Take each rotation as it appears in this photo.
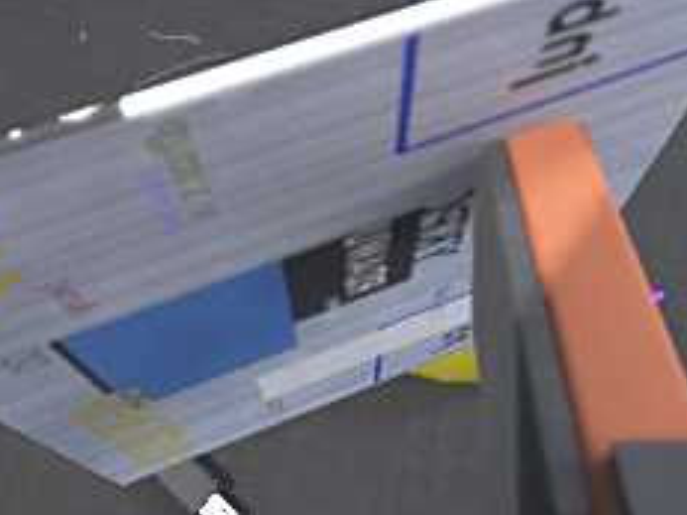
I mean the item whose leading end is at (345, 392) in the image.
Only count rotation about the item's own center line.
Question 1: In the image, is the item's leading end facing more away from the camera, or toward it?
away
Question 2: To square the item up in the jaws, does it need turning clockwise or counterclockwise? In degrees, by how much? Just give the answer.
clockwise, 21 deg
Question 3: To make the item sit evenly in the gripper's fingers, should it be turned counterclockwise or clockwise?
clockwise
